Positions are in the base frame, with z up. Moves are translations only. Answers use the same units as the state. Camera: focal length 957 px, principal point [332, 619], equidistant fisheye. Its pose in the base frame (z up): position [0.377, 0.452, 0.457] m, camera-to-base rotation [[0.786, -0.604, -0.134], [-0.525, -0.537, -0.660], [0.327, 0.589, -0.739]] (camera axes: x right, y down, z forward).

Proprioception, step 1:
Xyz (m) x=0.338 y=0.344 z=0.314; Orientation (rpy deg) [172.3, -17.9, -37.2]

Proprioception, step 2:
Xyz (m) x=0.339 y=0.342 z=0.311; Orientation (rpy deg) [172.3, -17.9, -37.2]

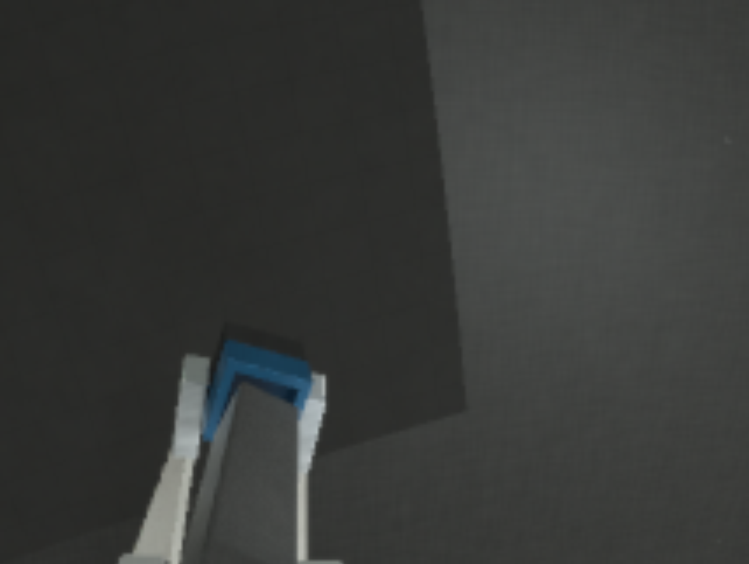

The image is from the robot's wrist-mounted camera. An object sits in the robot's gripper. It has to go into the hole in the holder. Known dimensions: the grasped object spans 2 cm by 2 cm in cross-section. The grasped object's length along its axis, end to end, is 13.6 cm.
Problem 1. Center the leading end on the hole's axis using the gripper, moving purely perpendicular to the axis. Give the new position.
x=0.338 y=0.339 z=0.311

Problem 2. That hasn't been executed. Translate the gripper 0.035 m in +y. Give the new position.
x=0.339 y=0.377 z=0.311

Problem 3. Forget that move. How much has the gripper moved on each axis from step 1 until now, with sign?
x=0.001 y=-0.002 z=-0.003
